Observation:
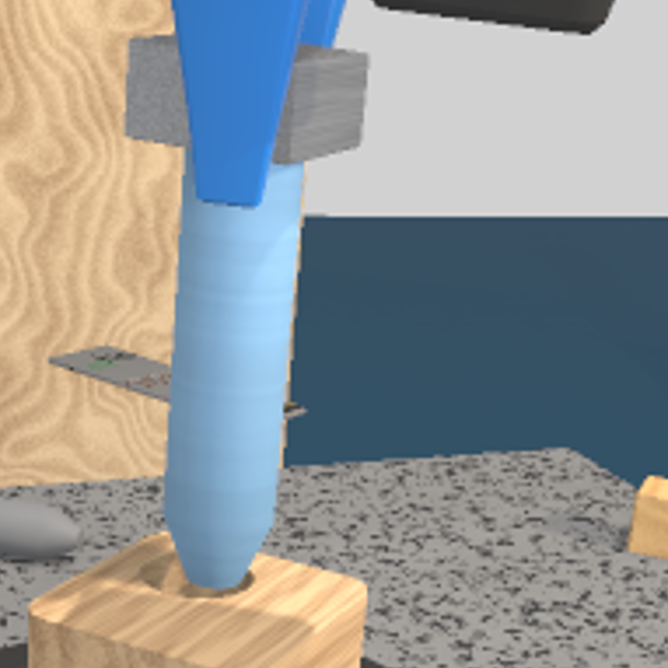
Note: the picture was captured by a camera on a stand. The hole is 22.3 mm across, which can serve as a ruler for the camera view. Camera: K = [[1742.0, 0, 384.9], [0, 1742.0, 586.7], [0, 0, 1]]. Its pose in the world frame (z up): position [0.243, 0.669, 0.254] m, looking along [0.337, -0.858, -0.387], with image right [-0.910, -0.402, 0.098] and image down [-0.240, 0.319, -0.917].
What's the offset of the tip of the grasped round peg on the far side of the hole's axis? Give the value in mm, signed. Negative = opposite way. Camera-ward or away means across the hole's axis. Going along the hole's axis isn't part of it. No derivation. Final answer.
-1.1
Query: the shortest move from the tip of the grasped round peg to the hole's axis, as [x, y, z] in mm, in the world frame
[3.5, 0.6, 0.0]
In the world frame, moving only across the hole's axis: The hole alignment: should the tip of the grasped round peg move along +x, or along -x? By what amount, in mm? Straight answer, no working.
+x, 3.5 mm
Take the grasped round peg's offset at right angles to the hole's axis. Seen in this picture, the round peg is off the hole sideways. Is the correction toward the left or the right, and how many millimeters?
Toward the left, 3.4 mm
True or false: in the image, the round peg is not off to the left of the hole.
True
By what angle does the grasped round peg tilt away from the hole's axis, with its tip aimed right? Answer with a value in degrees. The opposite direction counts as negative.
0
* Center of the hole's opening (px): x=196, y=575
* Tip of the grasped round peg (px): x=214, y=577
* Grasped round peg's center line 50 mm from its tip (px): x=232, y=323
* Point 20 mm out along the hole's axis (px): x=202, y=477
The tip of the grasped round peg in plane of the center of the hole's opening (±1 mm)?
Yes
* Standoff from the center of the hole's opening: 0.2 mm
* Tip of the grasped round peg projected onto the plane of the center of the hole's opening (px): x=214, y=578
